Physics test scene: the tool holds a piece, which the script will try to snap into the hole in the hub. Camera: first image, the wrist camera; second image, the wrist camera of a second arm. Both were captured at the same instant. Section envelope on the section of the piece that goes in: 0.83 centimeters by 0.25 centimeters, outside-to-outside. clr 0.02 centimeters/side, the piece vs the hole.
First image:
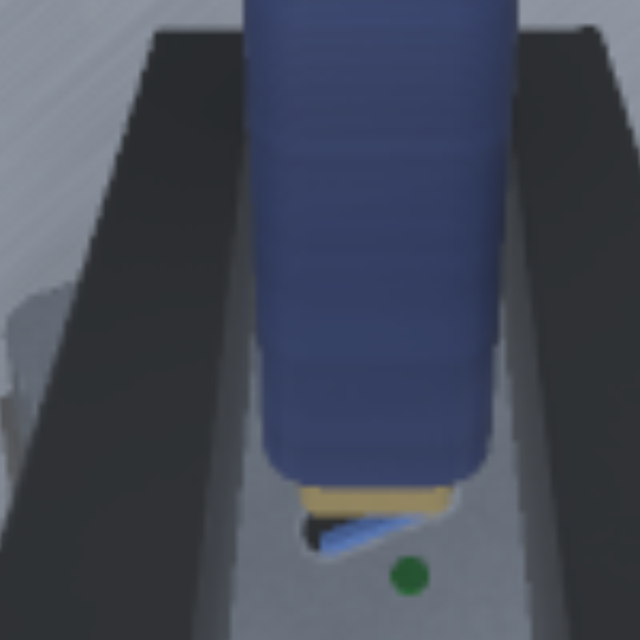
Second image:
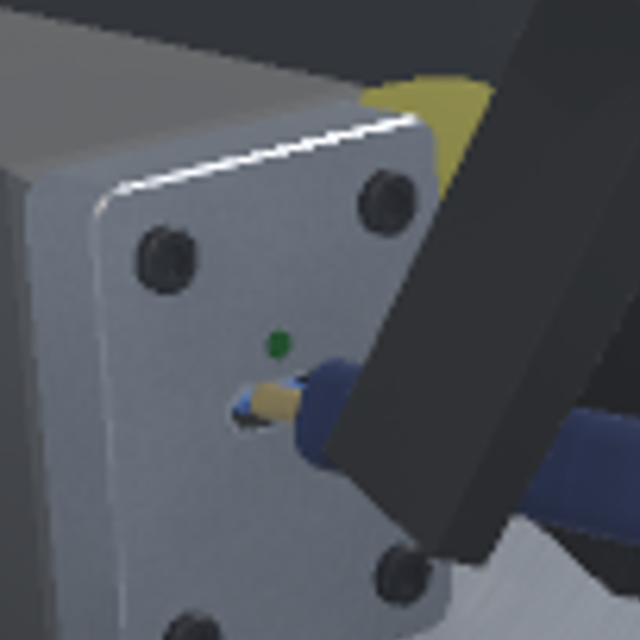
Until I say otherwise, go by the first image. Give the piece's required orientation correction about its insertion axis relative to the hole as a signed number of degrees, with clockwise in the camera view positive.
-23°
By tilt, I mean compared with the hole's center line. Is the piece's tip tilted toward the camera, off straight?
No.
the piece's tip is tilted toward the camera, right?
no
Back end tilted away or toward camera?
toward
